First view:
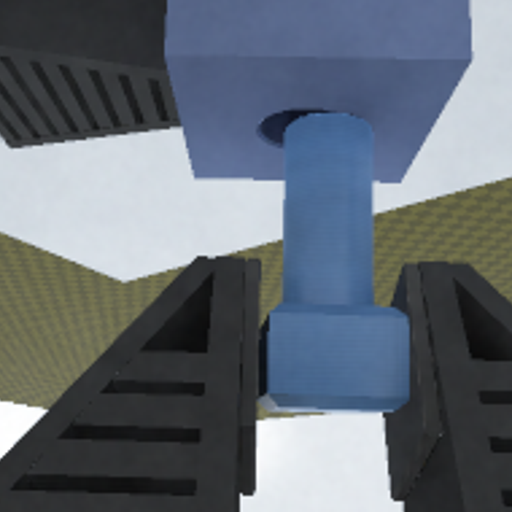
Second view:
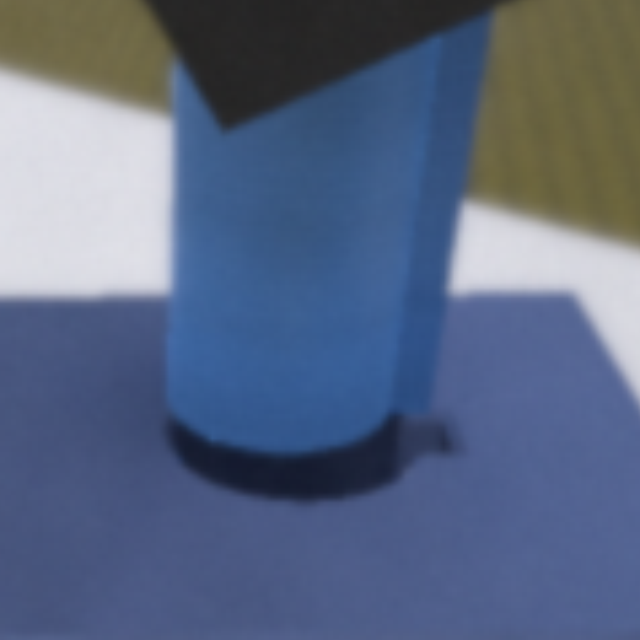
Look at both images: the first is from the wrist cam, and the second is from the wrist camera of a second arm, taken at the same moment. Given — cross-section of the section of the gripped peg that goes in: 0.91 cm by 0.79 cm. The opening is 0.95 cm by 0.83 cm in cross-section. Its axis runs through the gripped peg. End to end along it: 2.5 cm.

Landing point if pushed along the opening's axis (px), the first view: [328, 129]
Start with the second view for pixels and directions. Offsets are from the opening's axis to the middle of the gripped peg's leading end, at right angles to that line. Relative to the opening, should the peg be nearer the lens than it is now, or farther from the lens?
Nearer
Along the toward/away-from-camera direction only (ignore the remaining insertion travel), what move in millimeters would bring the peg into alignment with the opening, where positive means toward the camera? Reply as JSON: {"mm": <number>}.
{"mm": 2.0}
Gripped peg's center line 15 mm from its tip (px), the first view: [327, 294]
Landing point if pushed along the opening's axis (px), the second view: [277, 403]
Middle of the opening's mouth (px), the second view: [293, 432]
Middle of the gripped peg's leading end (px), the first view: [328, 131]
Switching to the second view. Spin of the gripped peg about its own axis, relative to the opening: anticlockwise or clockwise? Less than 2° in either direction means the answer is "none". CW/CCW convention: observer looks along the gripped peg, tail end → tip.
Clockwise
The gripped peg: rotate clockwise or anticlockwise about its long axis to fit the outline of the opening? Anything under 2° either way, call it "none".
Anticlockwise
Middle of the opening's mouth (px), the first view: [305, 131]
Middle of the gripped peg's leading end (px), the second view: [277, 399]
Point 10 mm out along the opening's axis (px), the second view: [320, 131]
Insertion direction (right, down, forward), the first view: [0.03, -0.98, 0.19]
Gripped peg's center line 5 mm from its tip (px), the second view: [288, 262]
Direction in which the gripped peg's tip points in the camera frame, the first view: [0.03, -0.98, 0.19]
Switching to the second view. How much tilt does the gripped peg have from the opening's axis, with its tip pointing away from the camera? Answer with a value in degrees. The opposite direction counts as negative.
0.0
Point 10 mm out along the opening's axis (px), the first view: [303, 237]
